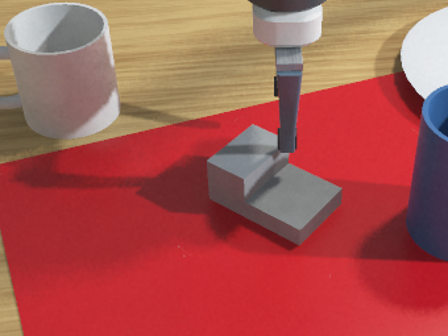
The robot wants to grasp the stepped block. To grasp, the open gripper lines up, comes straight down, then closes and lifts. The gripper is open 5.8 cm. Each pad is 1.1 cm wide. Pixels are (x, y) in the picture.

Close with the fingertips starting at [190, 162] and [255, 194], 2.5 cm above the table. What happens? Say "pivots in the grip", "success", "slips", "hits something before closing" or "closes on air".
success
